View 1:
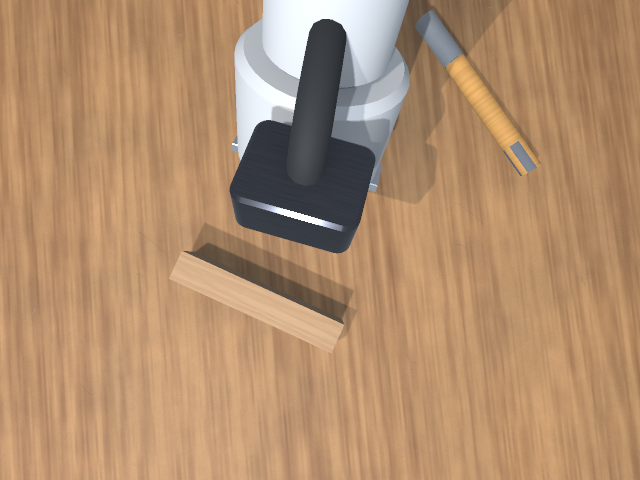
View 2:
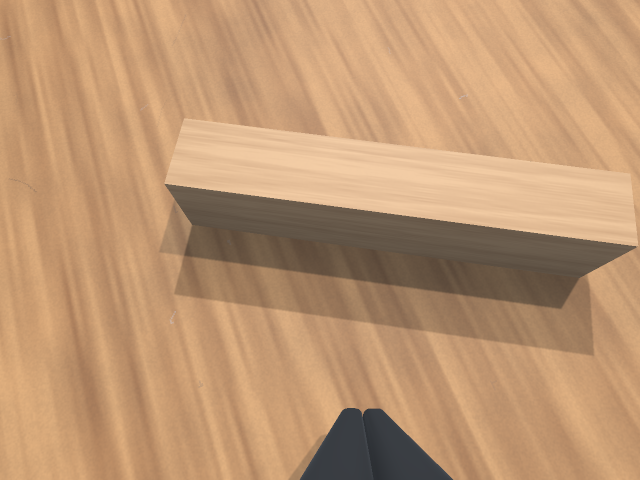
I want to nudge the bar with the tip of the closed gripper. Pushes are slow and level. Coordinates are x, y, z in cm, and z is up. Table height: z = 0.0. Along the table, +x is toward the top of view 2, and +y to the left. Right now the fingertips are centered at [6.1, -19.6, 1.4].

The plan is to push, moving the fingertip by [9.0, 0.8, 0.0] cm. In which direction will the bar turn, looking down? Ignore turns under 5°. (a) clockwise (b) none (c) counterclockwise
a
